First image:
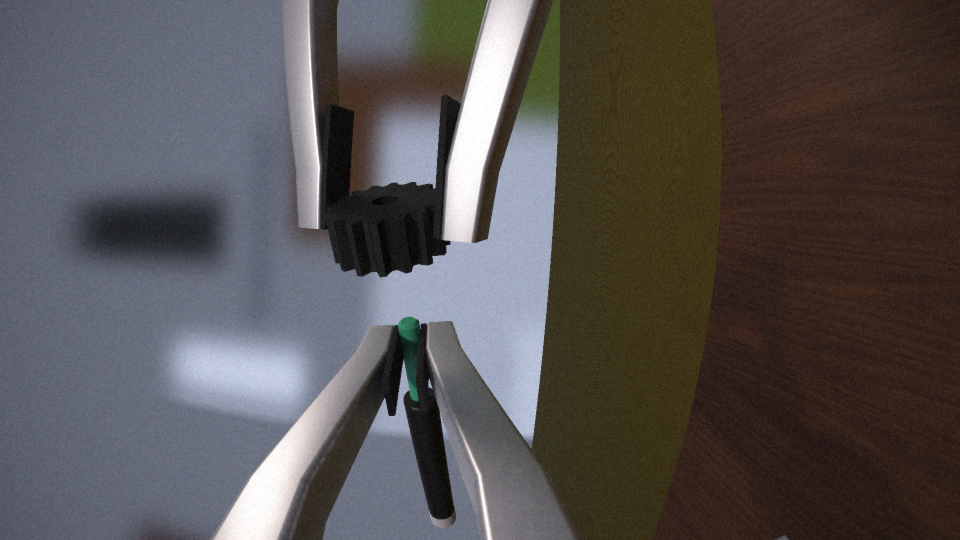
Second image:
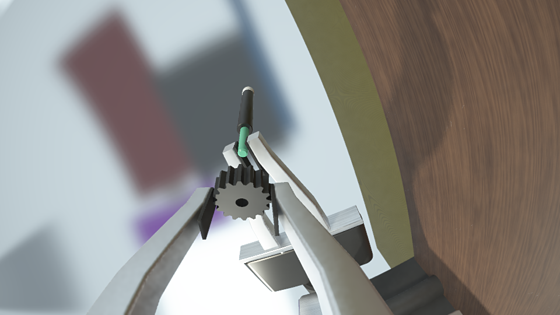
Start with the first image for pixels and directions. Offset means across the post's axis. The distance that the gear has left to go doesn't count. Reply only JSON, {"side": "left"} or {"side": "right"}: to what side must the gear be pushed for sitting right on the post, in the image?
{"side": "right"}
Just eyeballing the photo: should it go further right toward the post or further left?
It should go further right.
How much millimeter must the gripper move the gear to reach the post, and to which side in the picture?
1.8 mm to the right
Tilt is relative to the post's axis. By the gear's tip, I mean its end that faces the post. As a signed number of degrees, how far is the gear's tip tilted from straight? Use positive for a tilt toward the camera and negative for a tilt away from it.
-2°
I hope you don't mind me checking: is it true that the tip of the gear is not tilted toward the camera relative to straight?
Yes
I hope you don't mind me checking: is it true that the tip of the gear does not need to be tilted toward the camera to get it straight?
No
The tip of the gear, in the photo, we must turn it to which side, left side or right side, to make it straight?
left
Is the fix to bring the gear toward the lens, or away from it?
Away from the lens, 4.0 mm.
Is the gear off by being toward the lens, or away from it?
Toward the lens, 4.0 mm.
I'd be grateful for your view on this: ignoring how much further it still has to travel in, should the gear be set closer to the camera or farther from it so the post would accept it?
farther
